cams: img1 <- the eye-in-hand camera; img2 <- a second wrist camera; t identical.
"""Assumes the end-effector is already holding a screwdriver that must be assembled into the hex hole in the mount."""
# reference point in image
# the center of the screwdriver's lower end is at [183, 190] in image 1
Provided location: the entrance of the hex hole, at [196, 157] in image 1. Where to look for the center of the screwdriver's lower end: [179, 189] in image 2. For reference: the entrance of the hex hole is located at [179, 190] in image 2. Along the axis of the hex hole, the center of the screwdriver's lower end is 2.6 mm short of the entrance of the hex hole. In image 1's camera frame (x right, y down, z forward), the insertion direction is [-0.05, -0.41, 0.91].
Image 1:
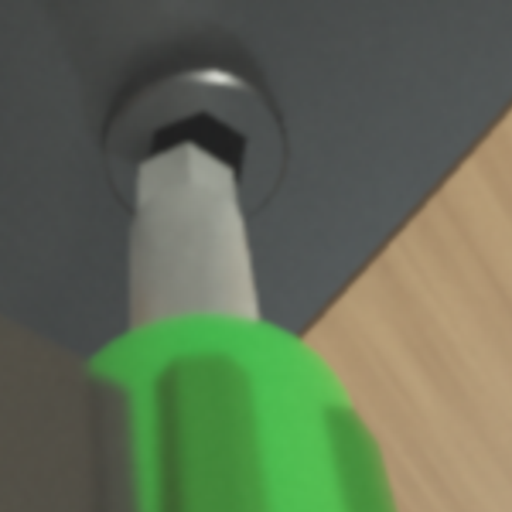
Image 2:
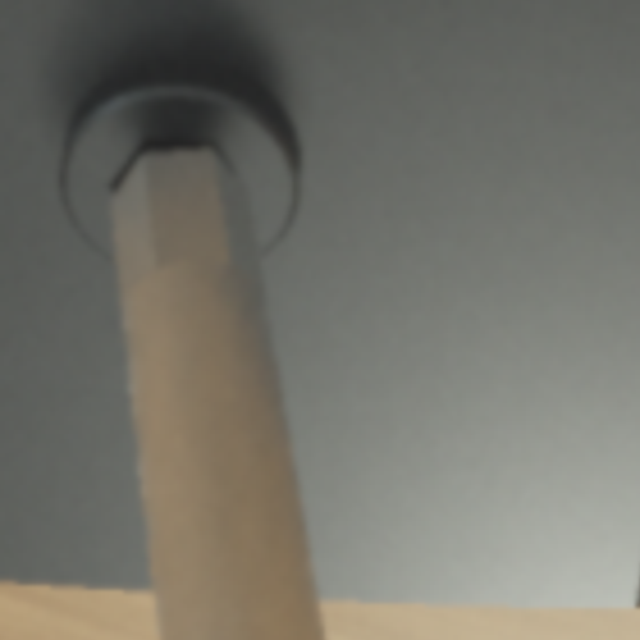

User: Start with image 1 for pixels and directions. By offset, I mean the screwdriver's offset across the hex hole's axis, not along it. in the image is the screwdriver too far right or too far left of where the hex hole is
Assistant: too far left
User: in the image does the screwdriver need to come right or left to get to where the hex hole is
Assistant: right
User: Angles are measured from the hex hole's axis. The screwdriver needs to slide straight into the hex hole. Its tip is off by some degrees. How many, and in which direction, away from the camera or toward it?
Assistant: 11 degrees, away from the camera.
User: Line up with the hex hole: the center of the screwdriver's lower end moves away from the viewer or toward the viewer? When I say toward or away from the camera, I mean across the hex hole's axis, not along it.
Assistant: Toward
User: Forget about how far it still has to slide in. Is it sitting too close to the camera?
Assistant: No
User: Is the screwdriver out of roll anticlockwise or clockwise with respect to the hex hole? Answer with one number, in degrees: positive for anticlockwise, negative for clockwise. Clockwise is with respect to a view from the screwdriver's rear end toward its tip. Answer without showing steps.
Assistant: 3
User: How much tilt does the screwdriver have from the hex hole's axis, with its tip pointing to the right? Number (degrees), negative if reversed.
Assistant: 1
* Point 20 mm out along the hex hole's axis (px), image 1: [221, 298]
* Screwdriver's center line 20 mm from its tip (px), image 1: [191, 288]
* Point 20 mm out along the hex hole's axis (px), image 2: [156, 407]
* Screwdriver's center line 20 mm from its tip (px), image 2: [214, 443]
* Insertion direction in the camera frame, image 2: [0.00, -0.43, 0.90]
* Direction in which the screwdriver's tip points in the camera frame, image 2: [-0.15, -0.53, 0.83]
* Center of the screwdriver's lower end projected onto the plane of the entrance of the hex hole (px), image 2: [181, 164]
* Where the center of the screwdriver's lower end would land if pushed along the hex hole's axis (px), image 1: [180, 174]
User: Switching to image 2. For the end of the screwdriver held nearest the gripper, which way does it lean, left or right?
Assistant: right
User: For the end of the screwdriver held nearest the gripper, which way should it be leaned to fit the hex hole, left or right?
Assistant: left
